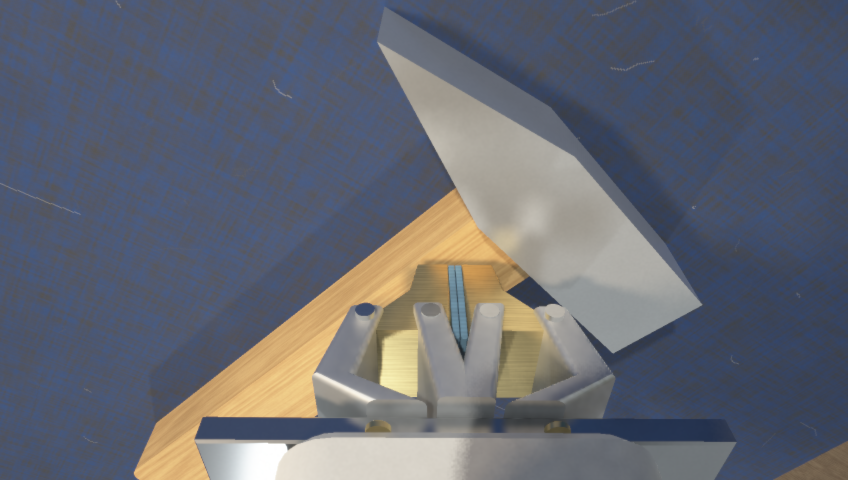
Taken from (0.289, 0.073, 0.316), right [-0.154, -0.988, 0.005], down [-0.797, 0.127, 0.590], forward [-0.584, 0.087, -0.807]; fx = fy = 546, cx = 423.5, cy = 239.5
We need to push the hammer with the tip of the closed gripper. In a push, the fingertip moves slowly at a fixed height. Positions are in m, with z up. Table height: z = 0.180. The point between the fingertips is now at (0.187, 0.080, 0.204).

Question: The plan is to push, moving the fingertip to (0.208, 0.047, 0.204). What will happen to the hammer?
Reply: It slides along with almost no turn.
